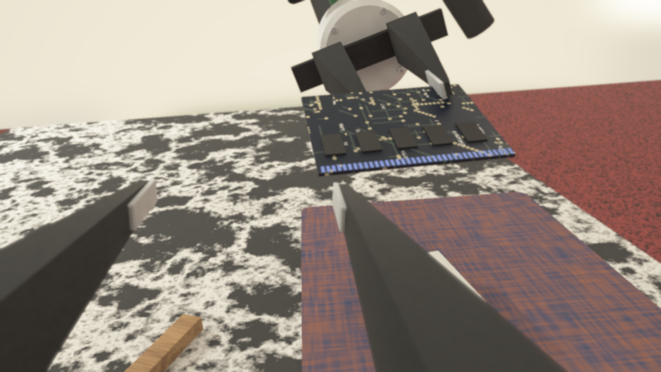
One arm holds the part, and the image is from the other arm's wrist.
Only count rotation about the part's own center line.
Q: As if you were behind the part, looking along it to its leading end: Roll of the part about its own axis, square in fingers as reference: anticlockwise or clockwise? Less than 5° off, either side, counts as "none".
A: anticlockwise
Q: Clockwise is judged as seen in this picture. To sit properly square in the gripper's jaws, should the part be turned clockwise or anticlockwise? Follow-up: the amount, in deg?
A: anticlockwise, 18°
